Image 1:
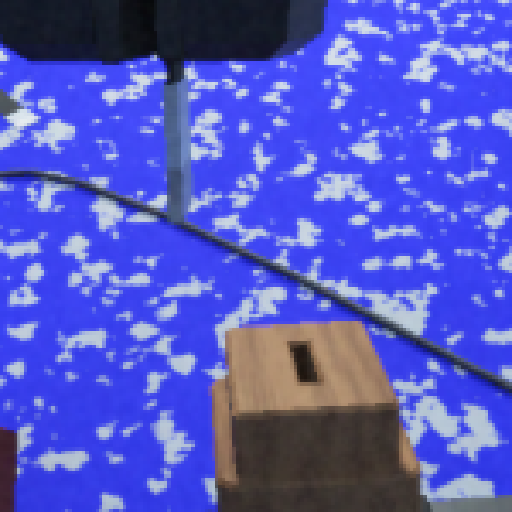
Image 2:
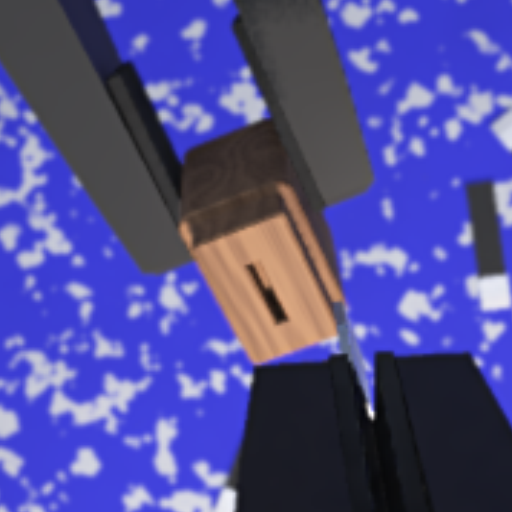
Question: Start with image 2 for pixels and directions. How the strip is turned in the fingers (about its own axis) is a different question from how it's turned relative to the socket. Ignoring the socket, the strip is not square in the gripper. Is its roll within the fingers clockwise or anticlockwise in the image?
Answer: Anticlockwise
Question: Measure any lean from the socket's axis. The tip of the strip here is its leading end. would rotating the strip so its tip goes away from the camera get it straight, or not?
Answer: yes
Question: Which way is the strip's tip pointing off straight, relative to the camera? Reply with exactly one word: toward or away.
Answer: toward
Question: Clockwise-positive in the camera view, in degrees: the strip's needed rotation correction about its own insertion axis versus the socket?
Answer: -5°
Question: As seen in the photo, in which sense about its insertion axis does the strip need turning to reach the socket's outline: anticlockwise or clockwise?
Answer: anticlockwise
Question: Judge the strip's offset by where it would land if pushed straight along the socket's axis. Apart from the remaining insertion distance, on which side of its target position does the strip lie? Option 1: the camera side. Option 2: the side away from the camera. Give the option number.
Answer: 1
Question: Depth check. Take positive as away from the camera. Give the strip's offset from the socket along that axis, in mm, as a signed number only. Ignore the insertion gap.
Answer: -2.2
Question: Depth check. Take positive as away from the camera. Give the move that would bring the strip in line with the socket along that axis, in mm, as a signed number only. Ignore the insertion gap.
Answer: +2.2
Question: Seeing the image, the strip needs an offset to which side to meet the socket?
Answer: The left
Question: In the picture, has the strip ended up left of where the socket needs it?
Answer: No
